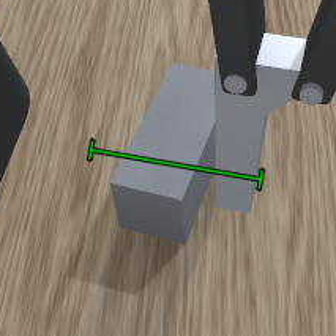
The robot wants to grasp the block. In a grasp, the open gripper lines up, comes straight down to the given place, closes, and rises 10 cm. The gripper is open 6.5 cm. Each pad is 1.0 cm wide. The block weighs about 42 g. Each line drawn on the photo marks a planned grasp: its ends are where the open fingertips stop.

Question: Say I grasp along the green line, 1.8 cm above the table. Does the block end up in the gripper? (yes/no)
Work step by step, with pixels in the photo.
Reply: Open fingertips: (91, 150) and (260, 179)
Way in: clear.
The fingers overlap it by 0.9 cm from their tips.
Width at the pads: 2.5 cm
Once gripped, the pads press on it head-on.
Weight: about 42 g
Center of mass: (178, 149), 1.1 cm horizontally from the middle of where it's gripped
The pads can hold that.
Answer: yes
